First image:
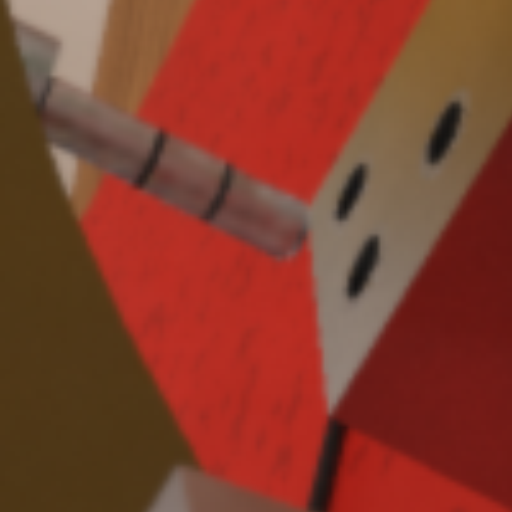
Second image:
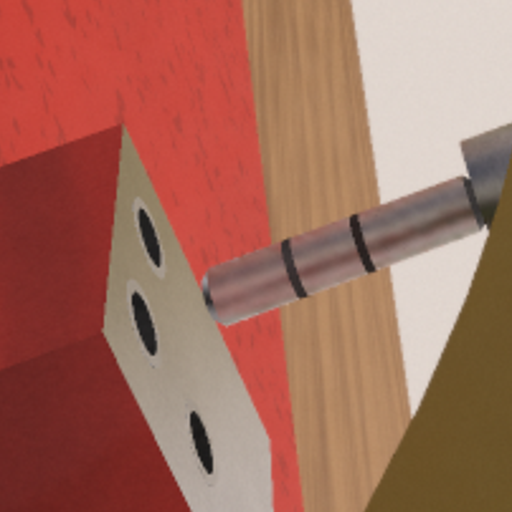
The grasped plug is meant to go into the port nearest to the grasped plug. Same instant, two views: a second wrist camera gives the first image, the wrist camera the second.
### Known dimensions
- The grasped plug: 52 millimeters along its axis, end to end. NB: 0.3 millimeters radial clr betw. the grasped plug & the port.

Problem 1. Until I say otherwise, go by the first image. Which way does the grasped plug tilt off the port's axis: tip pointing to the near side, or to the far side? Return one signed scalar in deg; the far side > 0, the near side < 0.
0

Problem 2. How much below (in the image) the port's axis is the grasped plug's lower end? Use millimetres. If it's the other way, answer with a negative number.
0.0
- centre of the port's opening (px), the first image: (363, 267)
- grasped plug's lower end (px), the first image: (300, 235)
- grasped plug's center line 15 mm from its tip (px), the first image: (165, 167)
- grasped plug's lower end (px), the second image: (209, 300)
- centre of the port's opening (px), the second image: (144, 323)
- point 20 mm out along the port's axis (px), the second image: (327, 255)
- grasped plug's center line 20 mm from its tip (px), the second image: (390, 233)
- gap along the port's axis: 7.0 mm
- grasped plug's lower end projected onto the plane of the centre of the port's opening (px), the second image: (144, 324)
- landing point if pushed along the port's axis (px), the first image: (363, 268)
